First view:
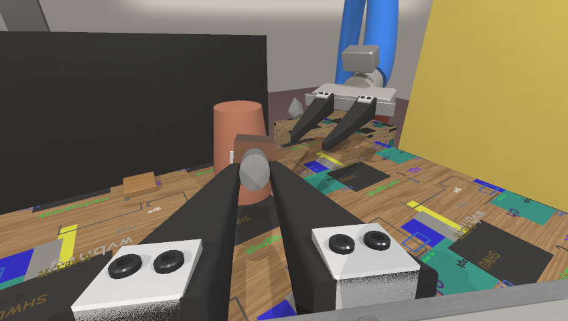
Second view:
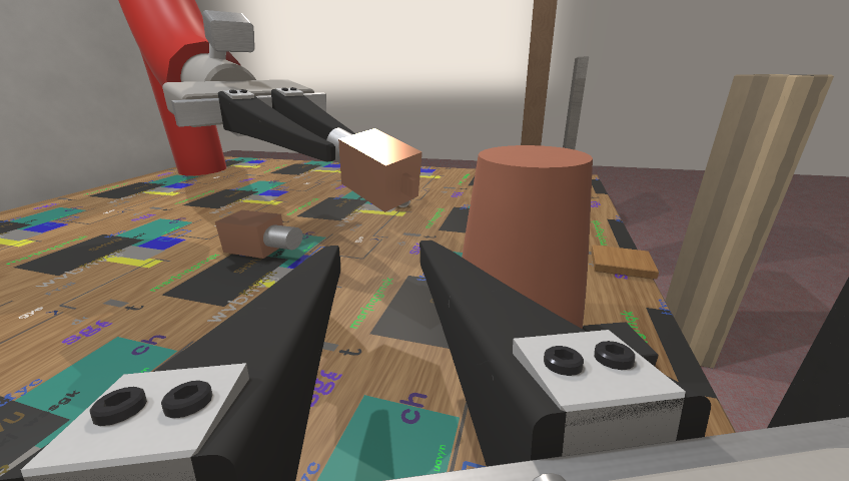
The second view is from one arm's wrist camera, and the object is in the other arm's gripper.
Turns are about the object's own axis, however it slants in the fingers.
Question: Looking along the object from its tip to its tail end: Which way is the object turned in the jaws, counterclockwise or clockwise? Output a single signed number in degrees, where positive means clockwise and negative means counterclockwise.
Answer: -6
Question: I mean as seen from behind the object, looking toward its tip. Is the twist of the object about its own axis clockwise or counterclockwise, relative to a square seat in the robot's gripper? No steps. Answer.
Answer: Clockwise
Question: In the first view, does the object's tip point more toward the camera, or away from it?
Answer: Away
